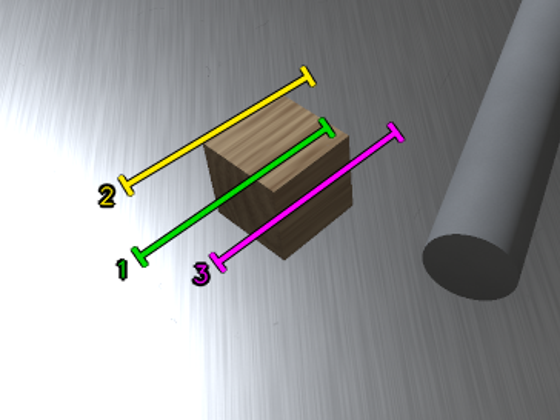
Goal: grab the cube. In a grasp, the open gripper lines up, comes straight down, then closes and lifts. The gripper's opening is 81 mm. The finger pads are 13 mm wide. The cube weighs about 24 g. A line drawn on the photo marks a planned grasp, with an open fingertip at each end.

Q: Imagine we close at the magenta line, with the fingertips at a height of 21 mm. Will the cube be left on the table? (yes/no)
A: no
